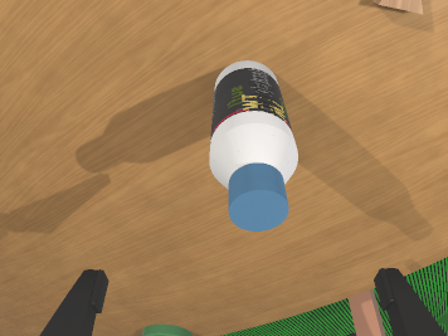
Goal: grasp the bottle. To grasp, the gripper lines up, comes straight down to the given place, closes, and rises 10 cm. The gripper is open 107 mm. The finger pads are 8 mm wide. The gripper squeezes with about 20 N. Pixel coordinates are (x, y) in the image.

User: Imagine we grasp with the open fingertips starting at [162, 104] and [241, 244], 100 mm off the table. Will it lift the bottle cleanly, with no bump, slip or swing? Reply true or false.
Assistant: false
